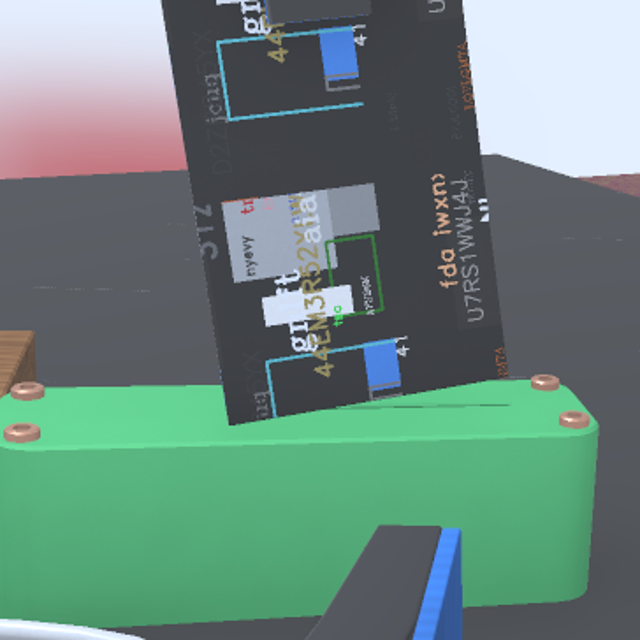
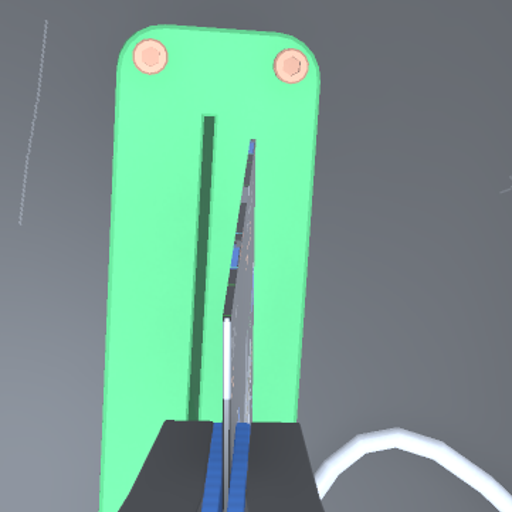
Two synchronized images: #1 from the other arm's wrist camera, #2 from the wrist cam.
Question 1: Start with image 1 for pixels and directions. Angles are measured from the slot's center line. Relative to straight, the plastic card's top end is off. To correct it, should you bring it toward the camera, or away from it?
toward

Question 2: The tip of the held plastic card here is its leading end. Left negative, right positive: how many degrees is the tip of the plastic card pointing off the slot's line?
9°

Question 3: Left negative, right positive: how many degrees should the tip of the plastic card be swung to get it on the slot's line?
-9°

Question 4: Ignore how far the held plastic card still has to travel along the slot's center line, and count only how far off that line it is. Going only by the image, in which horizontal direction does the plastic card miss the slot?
Leftward

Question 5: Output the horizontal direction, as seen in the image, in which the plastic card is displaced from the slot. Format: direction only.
left

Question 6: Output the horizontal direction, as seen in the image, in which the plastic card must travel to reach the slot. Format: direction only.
right

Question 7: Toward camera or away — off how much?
8.8 mm toward the camera.

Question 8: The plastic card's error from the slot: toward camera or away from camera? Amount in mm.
Toward camera, 8.8 mm.

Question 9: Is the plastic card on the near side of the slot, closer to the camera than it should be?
Yes
